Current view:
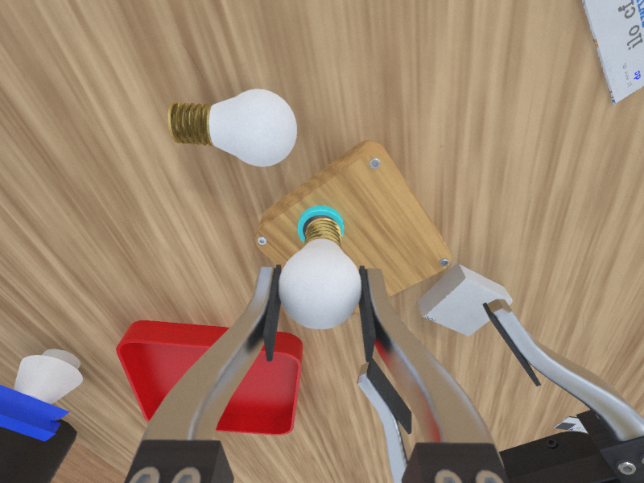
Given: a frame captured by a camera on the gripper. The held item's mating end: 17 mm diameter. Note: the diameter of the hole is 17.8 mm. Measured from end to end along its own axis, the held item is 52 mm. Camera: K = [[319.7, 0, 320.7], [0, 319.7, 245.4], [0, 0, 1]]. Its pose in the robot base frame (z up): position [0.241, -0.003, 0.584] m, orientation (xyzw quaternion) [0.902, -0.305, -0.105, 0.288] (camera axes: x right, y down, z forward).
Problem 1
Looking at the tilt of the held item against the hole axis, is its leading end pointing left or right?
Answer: right
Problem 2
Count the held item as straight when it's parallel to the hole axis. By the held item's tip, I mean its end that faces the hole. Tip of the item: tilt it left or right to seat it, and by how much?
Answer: Left by 2°
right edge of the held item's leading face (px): (340, 232)
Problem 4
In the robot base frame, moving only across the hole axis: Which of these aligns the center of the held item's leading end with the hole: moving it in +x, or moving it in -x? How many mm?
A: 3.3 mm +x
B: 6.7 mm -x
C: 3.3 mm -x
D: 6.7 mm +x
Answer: C
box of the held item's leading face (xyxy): [307, 218, 340, 245]
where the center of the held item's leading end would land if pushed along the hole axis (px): (323, 224)
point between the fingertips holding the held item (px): (320, 277)
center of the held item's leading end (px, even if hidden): (323, 232)
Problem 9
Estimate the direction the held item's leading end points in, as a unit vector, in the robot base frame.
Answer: [0.04, 0.00, -1.00]
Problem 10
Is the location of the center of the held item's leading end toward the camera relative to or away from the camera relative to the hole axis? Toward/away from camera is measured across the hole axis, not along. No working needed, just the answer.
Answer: toward
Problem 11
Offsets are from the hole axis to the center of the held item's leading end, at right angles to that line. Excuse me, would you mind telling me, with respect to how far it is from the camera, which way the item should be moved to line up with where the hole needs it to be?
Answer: Farther from the camera
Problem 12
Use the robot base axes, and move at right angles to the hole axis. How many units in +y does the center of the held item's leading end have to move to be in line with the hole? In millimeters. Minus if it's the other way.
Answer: -1.9
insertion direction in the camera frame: [0.01, -0.58, 0.81]
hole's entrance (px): (320, 230)
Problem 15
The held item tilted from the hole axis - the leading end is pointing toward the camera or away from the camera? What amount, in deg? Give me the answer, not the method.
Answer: 1° toward
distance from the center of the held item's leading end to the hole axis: 3.8 mm
